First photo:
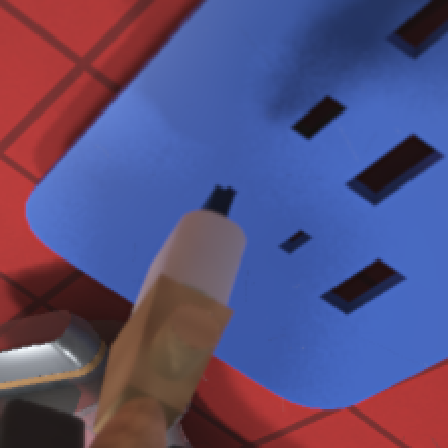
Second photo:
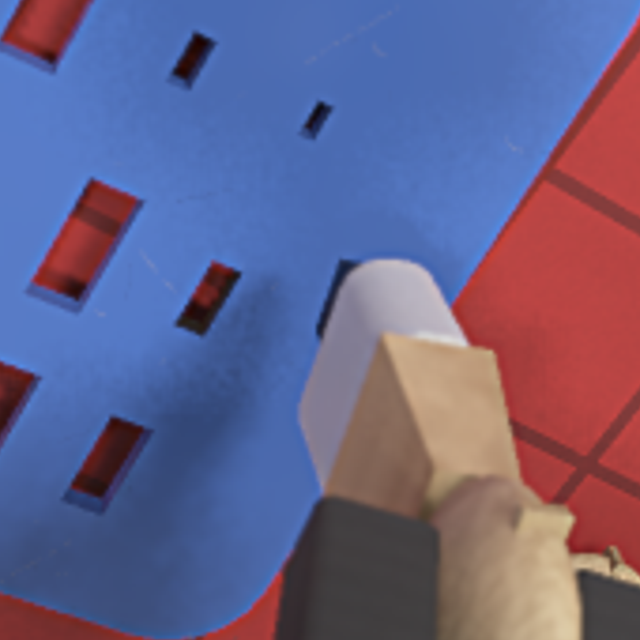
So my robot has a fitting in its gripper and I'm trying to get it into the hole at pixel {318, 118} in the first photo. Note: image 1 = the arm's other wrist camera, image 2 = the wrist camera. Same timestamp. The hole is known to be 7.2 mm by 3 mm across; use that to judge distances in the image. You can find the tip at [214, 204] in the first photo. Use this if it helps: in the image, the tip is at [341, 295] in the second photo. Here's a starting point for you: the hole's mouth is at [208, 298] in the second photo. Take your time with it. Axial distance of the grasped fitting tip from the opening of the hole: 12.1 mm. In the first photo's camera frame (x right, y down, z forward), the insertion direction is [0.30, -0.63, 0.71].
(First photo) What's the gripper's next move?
Tilt the fitting's rear end 3° to the right, pivoting on its tip. Roll it 12° clockwise, as seen from its rear end. Shift the fitting 10 mm to the right and 7 mm nearer to the camera. Then push it straight in.

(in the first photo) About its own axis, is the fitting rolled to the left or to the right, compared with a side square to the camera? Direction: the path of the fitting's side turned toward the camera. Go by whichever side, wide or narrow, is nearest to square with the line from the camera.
right

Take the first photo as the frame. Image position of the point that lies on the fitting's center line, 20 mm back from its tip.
[168, 331]

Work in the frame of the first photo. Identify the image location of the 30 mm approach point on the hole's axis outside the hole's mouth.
[284, 303]

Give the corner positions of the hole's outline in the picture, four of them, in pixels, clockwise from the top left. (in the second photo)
[212, 259], [243, 272], [203, 337], [173, 325]

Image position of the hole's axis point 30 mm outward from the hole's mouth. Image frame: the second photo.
[242, 514]

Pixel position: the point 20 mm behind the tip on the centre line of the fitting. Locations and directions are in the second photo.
[403, 439]

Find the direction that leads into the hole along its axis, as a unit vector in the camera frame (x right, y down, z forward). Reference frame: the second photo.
[-0.20, -0.37, 0.91]

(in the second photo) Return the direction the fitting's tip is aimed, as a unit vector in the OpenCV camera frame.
[-0.26, -0.37, 0.89]

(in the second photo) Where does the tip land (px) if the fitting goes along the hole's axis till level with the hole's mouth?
[319, 226]

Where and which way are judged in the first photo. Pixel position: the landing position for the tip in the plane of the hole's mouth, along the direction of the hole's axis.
[232, 140]

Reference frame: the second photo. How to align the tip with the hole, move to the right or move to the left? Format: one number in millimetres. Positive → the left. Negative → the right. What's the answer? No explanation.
11

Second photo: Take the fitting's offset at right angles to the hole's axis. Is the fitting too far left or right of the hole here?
right
